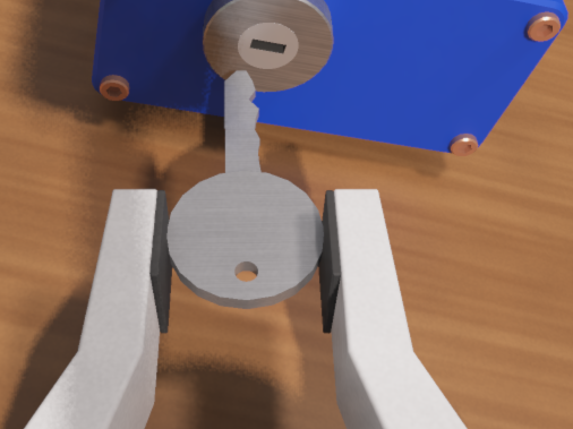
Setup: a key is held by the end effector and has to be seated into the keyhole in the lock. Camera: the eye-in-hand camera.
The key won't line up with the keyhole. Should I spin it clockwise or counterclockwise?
Spin it 13° clockwise.
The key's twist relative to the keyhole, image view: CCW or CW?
CCW
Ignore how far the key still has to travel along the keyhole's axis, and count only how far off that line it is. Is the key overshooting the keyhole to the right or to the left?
left
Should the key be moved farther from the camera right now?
No
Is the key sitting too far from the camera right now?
Yes
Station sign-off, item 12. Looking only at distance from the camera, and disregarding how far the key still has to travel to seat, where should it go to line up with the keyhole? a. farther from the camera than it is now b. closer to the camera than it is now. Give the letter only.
b
